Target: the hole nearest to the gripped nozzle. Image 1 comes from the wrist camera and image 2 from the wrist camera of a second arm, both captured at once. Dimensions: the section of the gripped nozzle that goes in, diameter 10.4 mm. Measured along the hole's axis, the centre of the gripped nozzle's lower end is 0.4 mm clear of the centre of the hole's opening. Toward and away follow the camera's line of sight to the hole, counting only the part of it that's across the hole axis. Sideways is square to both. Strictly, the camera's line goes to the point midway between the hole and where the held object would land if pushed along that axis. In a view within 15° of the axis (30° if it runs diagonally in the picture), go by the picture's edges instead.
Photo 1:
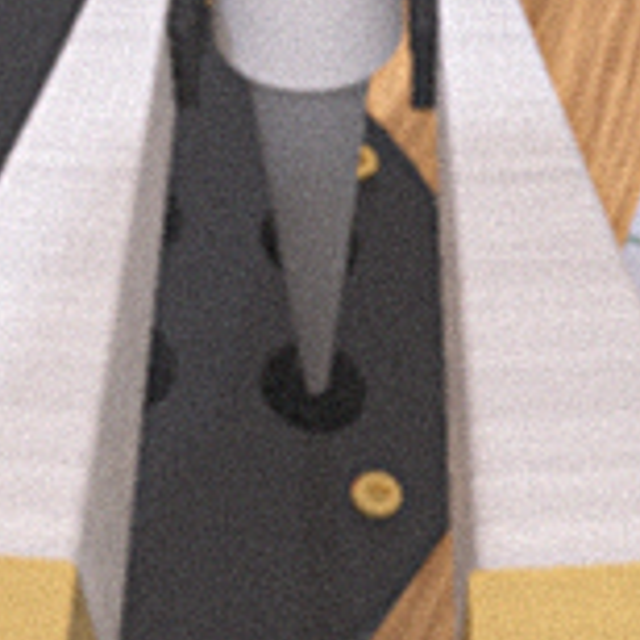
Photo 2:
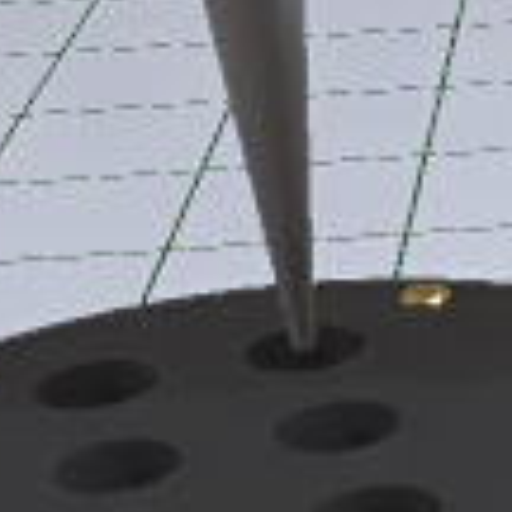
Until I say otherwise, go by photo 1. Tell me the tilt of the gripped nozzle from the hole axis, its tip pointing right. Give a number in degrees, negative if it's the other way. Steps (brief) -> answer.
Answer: Tip at [316, 384]
30 mm back along its center line: [312, 185]
If it were straight, that would be at [403, 195]
The difference has a component of 86.9 px left
At about 11.87 px/mm, that's 86.9 / 11.87 = 7.3 mm
Its tail end leans asin(7.3 / 30) = 14° that way, so its tip points right
=> 14
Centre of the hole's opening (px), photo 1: [313, 386]
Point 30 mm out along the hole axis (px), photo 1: [400, 198]
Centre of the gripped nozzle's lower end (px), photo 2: [303, 344]
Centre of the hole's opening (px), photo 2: [304, 348]
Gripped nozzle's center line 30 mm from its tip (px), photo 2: [263, 63]
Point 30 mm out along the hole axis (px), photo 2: [258, 32]
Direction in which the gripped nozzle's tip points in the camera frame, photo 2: [-0.02, 0.77, 0.63]
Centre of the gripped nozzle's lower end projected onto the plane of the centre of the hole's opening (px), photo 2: [304, 348]
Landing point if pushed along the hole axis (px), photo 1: [315, 386]
